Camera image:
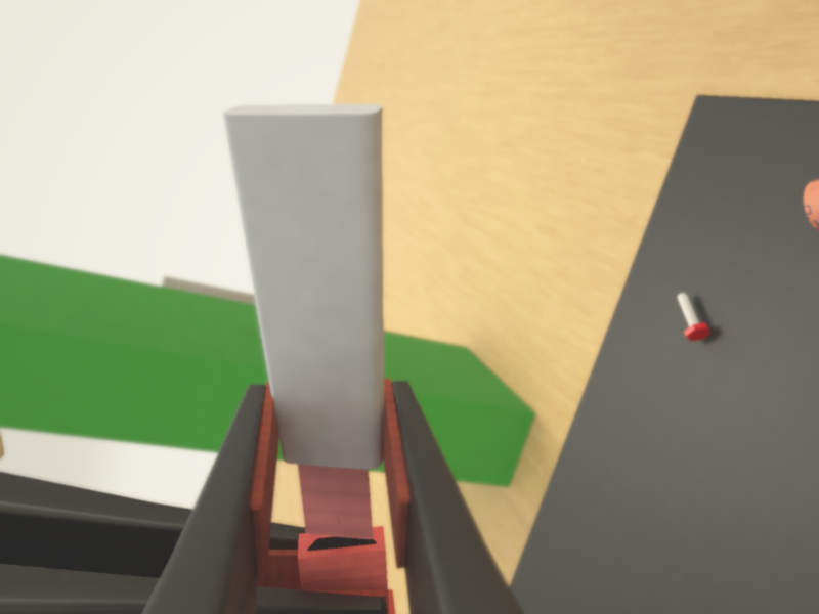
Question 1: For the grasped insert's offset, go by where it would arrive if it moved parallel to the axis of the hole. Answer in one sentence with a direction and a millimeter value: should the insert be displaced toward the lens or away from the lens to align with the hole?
It should be displaced 2.3 mm away from the lens.

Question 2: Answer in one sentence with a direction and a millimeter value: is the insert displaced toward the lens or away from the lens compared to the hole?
It is displaced 2.3 mm toward the lens.

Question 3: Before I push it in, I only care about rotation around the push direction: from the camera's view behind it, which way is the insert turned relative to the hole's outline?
Clockwise

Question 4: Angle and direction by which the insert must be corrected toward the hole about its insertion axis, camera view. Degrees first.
14° counterclockwise
